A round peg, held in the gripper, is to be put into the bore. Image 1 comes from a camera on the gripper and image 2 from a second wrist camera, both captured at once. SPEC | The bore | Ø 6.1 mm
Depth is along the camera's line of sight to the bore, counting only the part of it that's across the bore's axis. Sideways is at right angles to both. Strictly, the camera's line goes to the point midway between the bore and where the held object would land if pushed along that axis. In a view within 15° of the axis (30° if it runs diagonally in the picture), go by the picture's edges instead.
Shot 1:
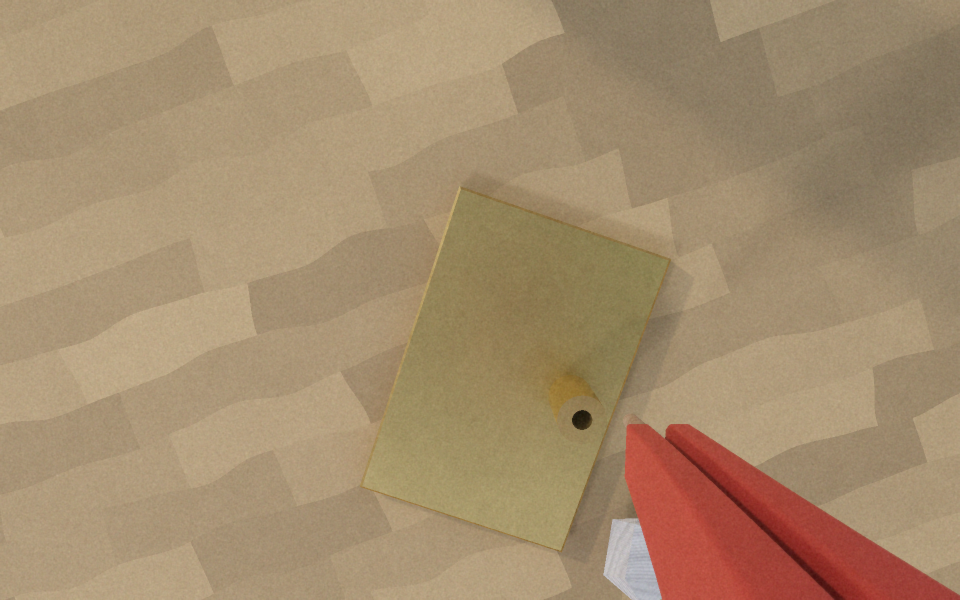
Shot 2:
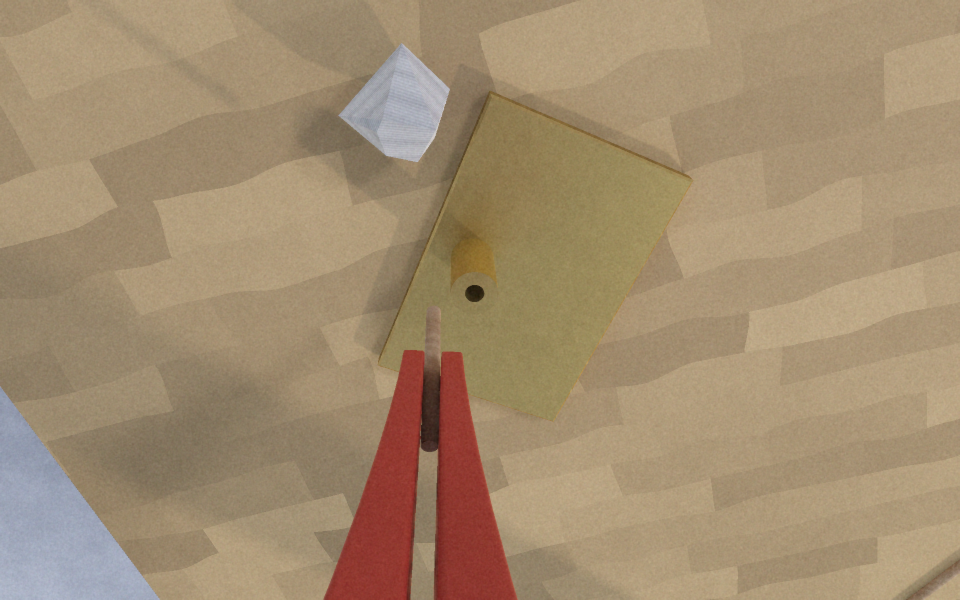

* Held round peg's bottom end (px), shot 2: x=433, y=311
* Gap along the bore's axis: 8.3 mm
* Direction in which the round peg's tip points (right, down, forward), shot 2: [-0.04, -0.55, 0.83]
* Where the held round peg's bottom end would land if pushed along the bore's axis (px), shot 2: x=434, y=298
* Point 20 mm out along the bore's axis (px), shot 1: x=593, y=441
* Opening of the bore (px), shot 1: x=582, y=420
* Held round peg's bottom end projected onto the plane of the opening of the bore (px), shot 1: x=624, y=412
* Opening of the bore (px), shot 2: x=474, y=293
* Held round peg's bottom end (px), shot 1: x=630, y=420
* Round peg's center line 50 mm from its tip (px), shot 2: x=430, y=429
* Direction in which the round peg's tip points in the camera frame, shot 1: [0.01, -0.02, 1.00]

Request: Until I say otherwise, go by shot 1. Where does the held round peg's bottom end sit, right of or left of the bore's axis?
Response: Right

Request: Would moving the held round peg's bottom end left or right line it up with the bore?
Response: Left

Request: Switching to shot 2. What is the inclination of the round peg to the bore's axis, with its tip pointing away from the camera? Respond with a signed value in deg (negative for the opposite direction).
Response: -6

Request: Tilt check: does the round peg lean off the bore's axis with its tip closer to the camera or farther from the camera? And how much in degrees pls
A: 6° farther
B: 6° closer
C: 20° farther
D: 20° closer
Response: B

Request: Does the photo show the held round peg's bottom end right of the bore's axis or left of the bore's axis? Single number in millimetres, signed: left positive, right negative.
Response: 12.6

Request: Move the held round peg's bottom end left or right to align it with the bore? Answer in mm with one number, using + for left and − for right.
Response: -12.6
